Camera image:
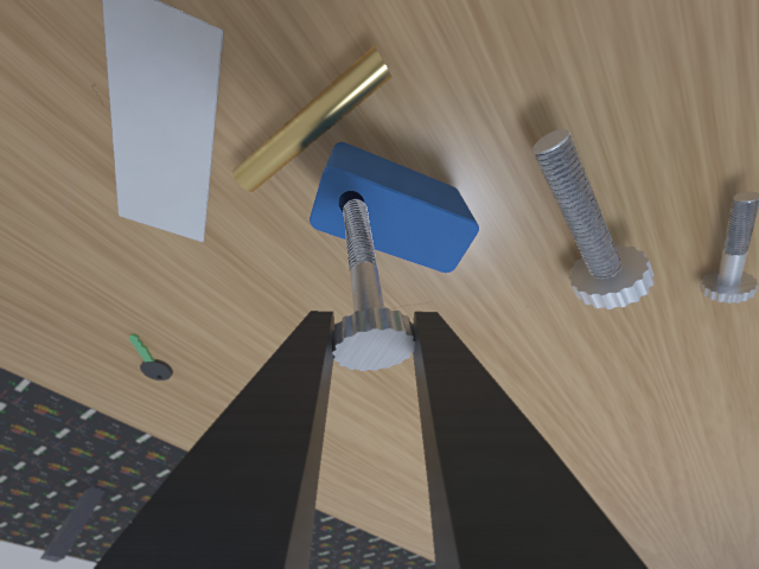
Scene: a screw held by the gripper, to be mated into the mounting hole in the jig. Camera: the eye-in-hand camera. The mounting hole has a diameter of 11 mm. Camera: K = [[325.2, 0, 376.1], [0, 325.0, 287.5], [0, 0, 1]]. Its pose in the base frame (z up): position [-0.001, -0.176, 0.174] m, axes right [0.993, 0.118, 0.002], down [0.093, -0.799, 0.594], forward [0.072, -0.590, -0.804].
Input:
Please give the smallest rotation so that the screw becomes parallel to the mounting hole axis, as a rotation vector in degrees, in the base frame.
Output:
[-13, -9, 0]
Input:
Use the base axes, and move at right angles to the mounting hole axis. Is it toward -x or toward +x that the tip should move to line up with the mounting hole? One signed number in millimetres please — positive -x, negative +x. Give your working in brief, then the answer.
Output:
Move to the right ≈ -1.7 mm, along [1.00, -0.06, 0.00]
Move away from the viewer ≈ -0.5 mm, along [-0.06, -1.00, 0.00]
x: -1.7 × 1.0 + -0.5 × -0.06 = -1.7 mm
Final answer: 1.7
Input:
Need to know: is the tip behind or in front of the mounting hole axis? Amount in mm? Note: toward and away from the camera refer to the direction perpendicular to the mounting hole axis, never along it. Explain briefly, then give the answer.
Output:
Tip at [355, 208], mounting hole at [351, 203]
Gap along the axis ≈ 3.7 mm
Pushed straight in, it lands at [355, 205]
Its miss has a component of 1.1 px away from the viewer
Scale that way ≈ 2.27 px/mm
Offset = 1.1 / 2.27 = 0.5 mm
Final answer: 0.5 mm behind
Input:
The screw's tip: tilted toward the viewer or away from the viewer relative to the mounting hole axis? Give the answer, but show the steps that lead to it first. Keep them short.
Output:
Tip at [355, 208]
50 mm back along its center line: [368, 306]
If it were straight, that would be at [346, 278]
The difference has a component of 28.5 px away from the viewer
At about 2.65 px/mm, that's 28.5 / 2.65 = 10.8 mm
Its back end leans asin(10.8 / 50) = 12° that way, so its tip points toward the viewer
Final answer: Toward
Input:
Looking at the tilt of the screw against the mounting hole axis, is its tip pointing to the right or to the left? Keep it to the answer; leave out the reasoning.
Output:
Left
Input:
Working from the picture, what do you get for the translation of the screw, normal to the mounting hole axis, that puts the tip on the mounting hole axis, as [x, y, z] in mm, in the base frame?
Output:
[-1.7, 0.6, 0.0]
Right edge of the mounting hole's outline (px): [364, 205]
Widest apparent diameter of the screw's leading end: 23 px
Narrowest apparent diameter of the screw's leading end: 19 px
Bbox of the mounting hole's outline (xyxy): [338, 190, 364, 215]
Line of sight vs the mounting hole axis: 22 deg
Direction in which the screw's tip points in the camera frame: [-0.13, -0.77, 0.63]
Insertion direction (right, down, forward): [0.00, -0.59, 0.80]
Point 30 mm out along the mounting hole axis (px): [346, 237]
